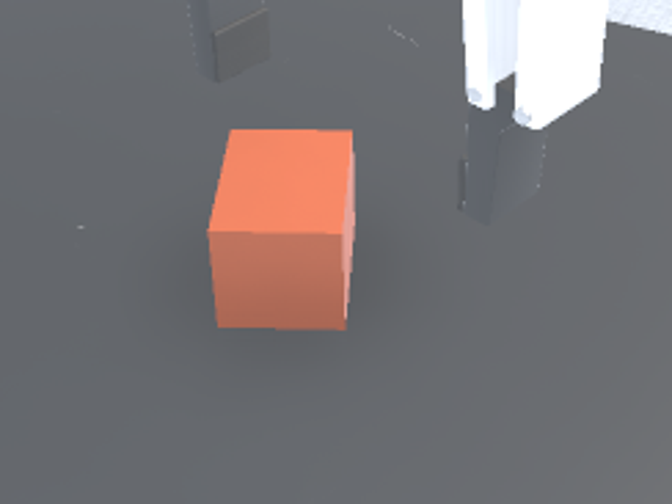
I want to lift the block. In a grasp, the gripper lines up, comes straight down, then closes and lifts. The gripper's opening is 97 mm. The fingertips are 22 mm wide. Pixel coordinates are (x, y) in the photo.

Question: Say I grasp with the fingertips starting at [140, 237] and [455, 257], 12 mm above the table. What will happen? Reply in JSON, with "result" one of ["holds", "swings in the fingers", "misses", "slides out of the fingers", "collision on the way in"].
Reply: {"result": "holds"}
